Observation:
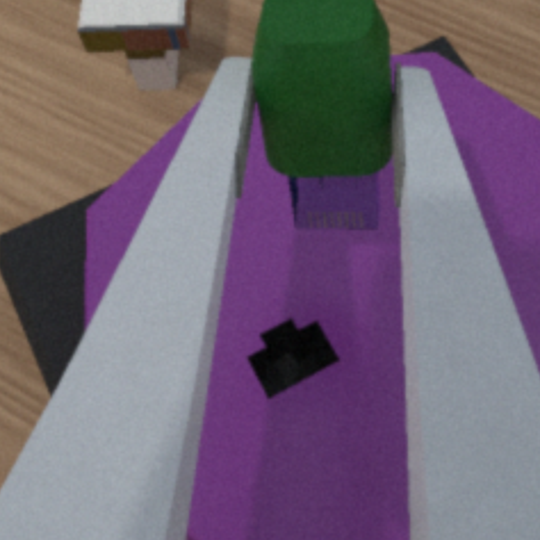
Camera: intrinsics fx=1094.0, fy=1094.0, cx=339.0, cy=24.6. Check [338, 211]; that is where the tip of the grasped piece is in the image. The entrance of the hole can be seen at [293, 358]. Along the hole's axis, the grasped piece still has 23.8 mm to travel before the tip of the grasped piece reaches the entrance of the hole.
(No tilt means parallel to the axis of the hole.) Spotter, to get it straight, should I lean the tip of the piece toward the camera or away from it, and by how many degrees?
Away from the camera, 11°
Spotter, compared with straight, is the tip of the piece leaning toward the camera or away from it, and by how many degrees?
Toward the camera, 11°
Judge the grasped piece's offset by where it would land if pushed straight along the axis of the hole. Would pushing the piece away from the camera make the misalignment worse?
Yes
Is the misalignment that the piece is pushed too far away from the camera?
Yes
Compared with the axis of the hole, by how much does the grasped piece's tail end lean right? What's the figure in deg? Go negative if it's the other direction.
-7
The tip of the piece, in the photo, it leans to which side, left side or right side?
right
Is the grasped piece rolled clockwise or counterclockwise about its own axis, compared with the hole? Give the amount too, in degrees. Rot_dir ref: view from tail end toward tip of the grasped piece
Clockwise, 32 degrees
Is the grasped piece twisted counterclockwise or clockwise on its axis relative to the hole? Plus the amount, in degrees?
Clockwise, 32 degrees
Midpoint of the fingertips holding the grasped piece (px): [325, 79]
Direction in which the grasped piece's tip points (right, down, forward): [0.07, 0.74, 0.67]
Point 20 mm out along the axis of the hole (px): [294, 307]
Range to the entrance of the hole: 17.4 cm
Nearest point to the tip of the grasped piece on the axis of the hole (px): [295, 296]
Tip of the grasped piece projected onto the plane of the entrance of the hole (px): [331, 279]
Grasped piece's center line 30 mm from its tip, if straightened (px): [349, 96]
